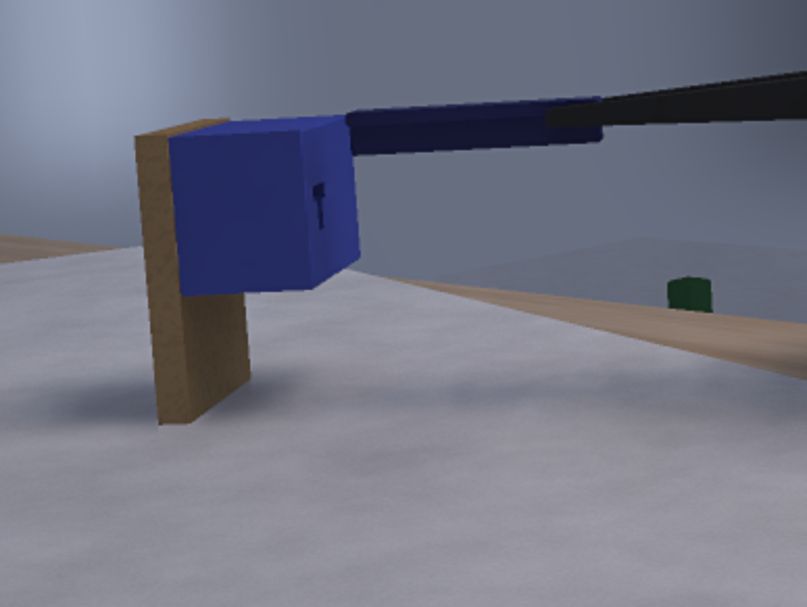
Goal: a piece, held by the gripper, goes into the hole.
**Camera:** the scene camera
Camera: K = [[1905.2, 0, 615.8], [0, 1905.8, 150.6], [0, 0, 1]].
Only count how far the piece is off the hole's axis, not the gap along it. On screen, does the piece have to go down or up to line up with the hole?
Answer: Down
